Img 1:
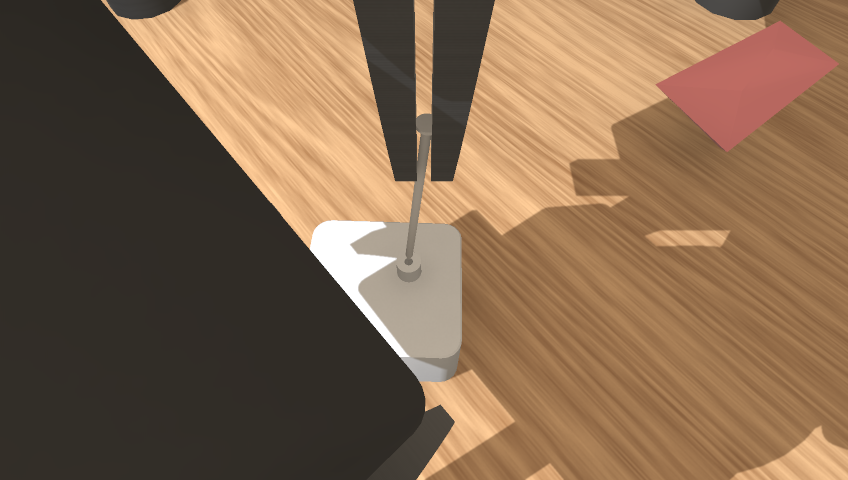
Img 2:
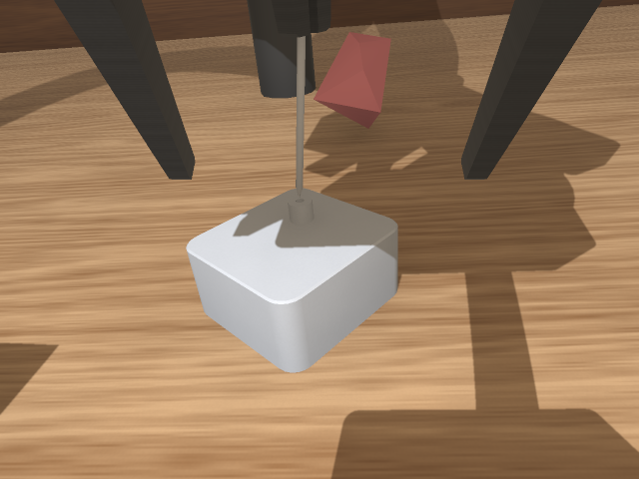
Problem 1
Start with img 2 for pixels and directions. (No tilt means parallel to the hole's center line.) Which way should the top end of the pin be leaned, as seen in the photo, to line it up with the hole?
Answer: Left
